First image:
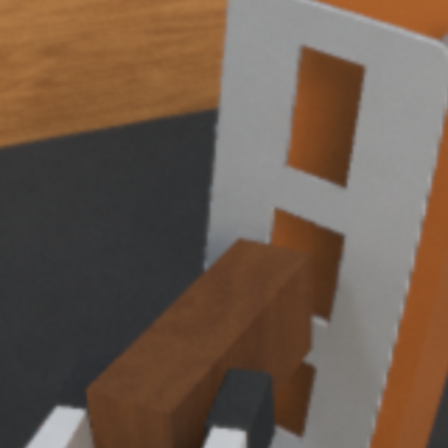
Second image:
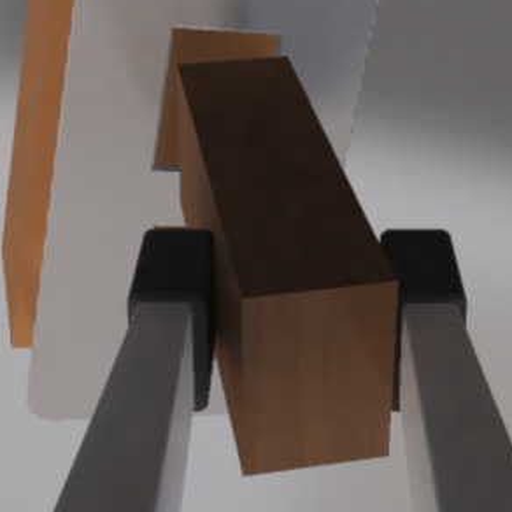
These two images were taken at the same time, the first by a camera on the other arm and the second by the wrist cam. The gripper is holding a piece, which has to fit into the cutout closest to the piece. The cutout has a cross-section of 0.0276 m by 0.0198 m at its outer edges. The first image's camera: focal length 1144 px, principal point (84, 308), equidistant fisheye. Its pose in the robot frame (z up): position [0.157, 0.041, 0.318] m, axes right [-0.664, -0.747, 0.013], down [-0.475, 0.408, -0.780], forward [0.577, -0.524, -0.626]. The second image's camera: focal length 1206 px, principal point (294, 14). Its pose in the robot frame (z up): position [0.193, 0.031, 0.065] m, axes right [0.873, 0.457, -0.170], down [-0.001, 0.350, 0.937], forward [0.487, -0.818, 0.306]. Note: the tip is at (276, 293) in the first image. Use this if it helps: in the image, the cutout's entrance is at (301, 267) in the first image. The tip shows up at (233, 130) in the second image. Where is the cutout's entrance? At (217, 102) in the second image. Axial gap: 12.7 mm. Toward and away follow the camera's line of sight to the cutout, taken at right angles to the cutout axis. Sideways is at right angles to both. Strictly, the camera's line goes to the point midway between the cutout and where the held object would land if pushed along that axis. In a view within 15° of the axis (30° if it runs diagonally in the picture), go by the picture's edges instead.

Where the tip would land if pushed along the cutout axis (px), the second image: (217, 100)
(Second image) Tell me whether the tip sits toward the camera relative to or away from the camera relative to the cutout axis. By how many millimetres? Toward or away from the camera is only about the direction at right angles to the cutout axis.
Toward, 0.3 mm
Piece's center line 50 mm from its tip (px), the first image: (175, 407)
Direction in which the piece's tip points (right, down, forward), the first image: [0.54, -0.49, 0.68]
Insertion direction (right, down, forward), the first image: [0.60, -0.50, 0.63]
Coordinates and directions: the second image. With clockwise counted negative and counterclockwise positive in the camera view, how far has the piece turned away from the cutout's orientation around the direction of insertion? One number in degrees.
+10°
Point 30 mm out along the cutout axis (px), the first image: (240, 328)
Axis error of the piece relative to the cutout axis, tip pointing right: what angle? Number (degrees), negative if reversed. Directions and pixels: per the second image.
+4
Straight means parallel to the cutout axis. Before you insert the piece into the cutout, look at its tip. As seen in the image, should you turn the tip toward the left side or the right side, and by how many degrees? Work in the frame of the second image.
The left side, 4 degrees
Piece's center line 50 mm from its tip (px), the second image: (290, 298)
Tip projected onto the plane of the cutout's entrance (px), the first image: (300, 268)
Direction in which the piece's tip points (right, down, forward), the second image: [-0.20, -0.37, 0.91]
